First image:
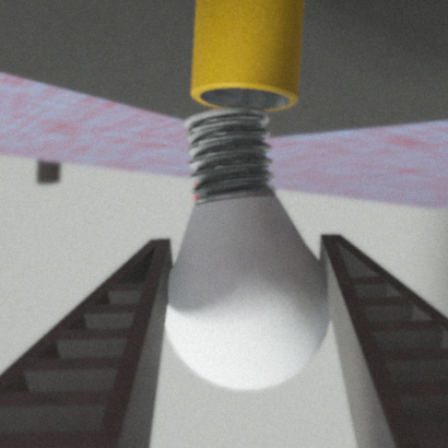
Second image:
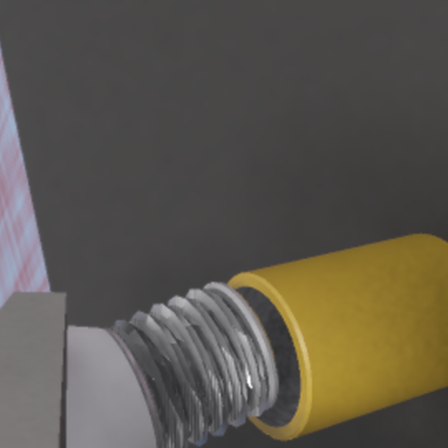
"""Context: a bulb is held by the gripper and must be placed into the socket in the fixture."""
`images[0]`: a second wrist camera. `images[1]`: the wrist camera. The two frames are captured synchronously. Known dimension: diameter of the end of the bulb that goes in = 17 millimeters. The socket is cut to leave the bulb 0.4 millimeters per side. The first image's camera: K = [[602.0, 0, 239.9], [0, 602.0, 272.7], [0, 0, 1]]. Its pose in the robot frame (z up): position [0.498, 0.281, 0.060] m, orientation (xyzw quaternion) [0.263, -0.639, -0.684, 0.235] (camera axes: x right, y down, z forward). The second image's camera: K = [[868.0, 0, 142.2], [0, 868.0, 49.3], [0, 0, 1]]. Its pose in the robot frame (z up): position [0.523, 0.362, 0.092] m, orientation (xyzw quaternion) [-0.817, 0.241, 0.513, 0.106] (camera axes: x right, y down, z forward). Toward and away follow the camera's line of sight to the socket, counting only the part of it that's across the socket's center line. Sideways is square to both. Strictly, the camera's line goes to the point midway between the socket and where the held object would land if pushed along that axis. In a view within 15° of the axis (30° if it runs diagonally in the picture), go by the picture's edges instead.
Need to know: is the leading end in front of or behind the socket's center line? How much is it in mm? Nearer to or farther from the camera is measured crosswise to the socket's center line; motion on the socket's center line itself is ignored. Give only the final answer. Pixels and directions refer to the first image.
0.8 mm in front
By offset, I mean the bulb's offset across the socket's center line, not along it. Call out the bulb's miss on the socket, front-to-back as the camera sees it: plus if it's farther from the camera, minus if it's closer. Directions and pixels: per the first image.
-0.8 mm
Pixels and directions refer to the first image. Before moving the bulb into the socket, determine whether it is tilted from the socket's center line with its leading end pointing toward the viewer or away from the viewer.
Away
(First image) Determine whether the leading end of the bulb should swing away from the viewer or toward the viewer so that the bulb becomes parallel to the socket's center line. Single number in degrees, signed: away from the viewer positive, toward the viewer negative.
-2
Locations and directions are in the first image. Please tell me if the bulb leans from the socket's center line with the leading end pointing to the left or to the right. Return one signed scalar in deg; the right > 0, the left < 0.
-10
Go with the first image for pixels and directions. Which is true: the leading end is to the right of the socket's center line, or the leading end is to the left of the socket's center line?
Left
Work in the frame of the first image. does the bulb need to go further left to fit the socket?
no
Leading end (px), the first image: (225, 116)
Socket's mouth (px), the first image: (244, 99)
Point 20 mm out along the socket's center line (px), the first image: (238, 201)
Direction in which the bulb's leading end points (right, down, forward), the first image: [-0.12, -0.99, -0.02]
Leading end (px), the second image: (242, 343)
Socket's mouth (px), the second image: (258, 355)
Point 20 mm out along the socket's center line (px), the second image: (120, 394)
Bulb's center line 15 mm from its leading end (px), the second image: (136, 391)
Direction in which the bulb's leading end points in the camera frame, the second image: [0.88, -0.24, 0.41]
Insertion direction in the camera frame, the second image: [0.89, -0.07, 0.45]
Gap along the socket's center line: 3.7 mm
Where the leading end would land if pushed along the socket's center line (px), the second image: (266, 336)
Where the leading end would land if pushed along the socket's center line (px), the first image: (226, 97)
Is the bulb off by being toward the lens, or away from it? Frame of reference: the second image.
Toward the lens, 3.1 mm.
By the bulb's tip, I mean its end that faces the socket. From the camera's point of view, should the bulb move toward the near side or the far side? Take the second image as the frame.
Toward the far side.
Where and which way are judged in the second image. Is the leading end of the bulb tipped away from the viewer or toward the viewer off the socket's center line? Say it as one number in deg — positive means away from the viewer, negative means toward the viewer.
-6
